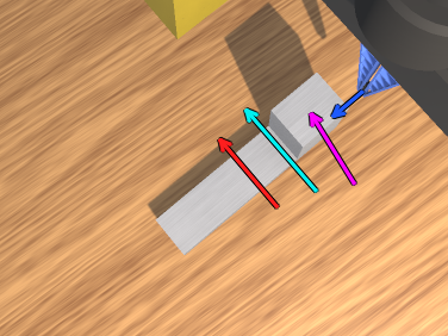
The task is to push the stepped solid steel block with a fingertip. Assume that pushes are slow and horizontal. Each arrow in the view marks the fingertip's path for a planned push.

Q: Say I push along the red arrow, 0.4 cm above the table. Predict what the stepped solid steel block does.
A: It slides, and turns clockwise by about 45° (seen from above).
